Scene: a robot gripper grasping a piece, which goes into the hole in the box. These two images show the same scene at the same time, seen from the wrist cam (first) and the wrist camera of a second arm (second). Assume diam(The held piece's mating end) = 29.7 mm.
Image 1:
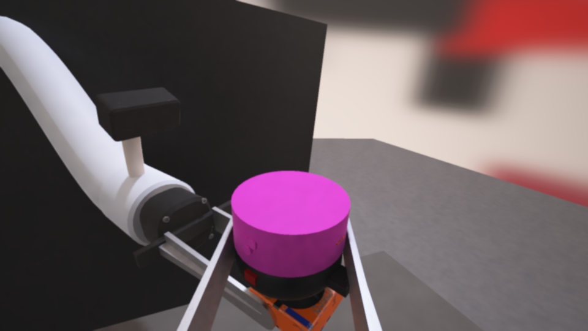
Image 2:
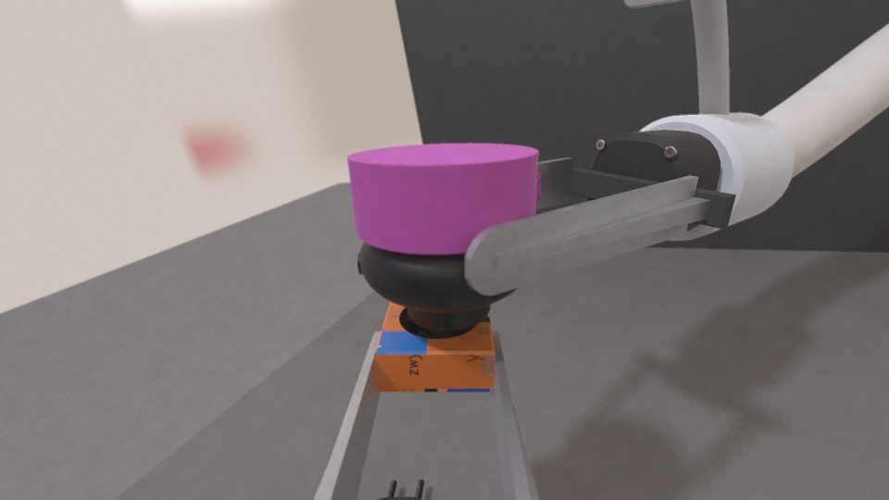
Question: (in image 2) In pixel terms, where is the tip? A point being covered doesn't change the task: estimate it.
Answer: [448, 310]

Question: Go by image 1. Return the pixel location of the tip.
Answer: [288, 278]

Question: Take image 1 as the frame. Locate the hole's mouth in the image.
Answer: [299, 285]

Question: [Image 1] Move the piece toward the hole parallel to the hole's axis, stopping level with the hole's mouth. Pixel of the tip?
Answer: [288, 285]

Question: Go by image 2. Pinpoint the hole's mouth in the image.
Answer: [439, 316]

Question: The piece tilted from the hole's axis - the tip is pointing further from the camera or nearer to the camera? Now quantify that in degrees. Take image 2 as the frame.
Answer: 1° nearer

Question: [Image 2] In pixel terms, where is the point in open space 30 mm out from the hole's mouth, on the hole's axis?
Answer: [438, 241]

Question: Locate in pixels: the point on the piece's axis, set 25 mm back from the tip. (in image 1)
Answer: [289, 244]

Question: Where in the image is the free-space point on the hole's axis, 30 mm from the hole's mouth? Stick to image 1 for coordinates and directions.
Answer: [300, 246]

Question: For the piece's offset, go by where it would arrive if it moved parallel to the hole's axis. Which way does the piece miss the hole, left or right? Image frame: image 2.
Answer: right

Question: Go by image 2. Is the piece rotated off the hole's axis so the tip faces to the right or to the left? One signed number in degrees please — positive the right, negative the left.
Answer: 2

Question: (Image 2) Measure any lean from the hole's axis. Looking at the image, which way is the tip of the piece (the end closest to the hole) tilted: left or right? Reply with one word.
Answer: right

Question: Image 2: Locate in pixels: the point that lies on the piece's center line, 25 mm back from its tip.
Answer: [446, 244]

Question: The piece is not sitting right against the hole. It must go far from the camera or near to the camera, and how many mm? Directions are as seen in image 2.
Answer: Far from the camera, by 5.6 mm.

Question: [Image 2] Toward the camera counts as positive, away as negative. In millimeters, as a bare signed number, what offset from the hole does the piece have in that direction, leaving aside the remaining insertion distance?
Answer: 5.6

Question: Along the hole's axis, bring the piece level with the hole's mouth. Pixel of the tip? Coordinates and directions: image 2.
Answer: [449, 323]

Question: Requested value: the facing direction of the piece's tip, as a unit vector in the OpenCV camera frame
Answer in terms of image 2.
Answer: [0.03, 0.94, 0.34]

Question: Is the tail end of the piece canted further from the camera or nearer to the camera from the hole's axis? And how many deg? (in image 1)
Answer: 1° further
